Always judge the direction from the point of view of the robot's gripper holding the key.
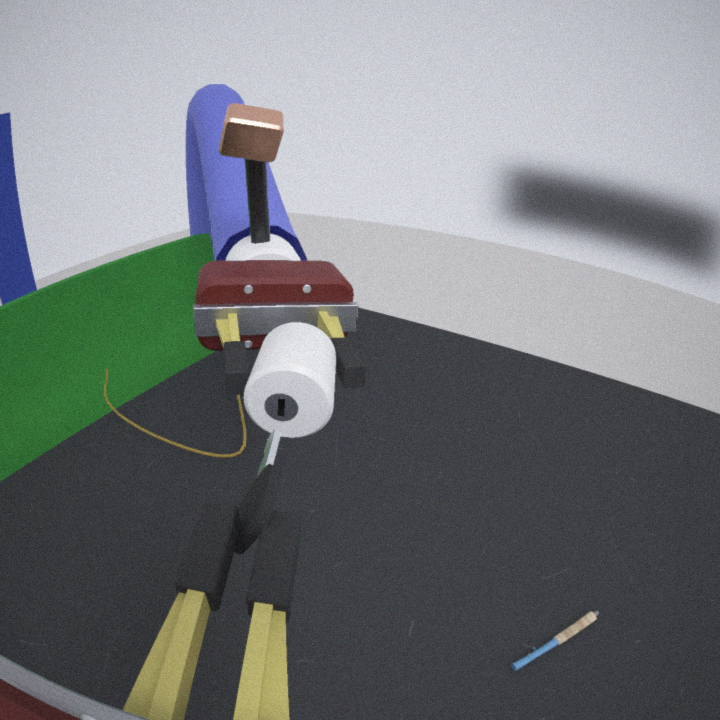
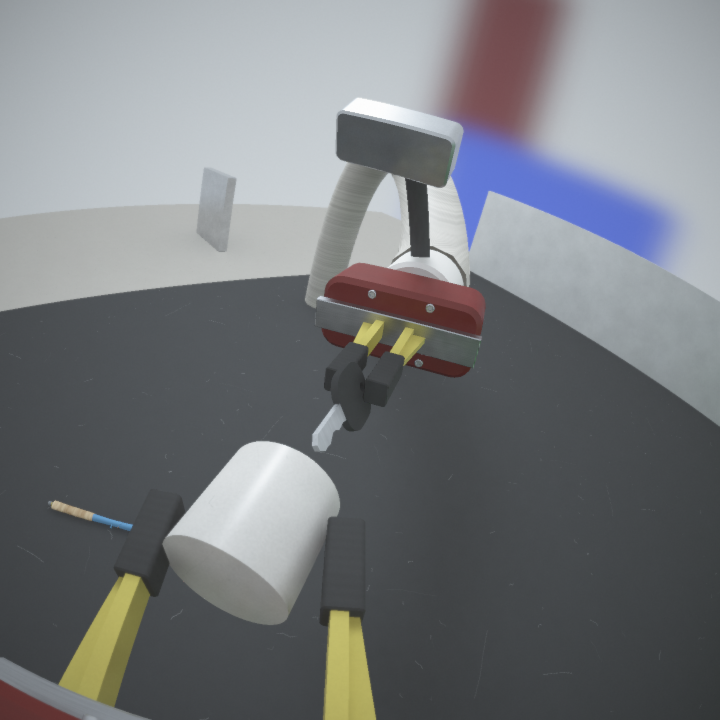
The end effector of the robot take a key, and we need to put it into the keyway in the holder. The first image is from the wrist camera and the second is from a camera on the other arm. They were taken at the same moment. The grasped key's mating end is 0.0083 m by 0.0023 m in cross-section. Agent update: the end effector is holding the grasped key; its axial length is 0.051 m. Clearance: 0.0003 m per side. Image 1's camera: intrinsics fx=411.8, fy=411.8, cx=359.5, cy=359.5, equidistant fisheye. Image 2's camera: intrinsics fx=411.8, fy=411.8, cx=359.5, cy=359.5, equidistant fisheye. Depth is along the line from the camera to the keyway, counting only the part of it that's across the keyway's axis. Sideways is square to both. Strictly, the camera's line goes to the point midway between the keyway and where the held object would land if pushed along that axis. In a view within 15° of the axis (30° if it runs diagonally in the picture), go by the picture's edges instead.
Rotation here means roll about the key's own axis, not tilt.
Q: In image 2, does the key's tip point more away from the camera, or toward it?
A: Toward

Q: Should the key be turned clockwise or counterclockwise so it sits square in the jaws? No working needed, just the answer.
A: Counterclockwise

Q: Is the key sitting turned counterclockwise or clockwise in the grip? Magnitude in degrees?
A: 27.1 degrees clockwise
